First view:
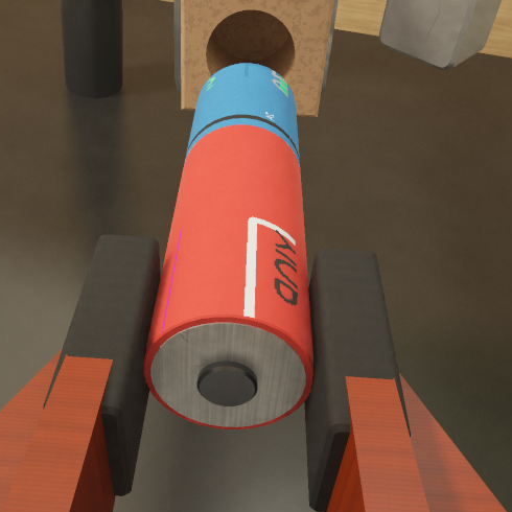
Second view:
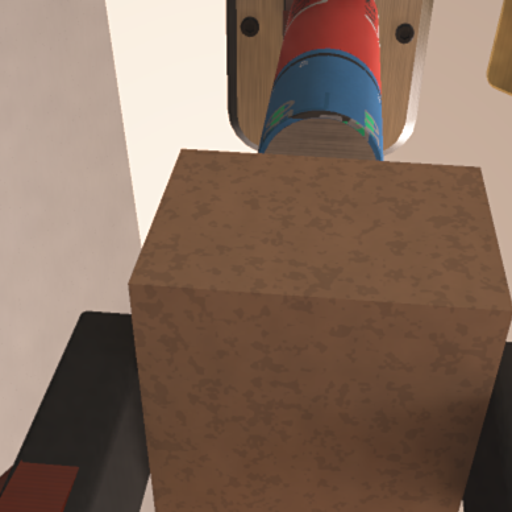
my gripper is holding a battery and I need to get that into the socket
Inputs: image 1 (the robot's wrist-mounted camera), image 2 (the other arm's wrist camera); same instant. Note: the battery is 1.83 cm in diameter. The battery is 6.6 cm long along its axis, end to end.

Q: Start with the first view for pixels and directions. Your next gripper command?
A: It's lined up and straight, so push it straight in.
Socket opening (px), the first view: (250, 56)
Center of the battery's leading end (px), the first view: (245, 111)
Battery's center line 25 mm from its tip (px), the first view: (241, 181)
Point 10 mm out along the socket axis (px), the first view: (249, 74)
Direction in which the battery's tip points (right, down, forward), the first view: [0.07, -0.65, 0.76]
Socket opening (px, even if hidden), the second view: (307, 285)
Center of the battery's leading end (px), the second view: (318, 173)
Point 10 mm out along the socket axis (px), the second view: (311, 238)
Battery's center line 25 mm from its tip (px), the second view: (325, 101)
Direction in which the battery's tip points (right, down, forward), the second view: [-0.09, 0.65, -0.76]
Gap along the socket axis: 27.6 mm
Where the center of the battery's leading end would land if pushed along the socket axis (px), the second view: (308, 286)
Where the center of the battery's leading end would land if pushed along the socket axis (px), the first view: (249, 55)
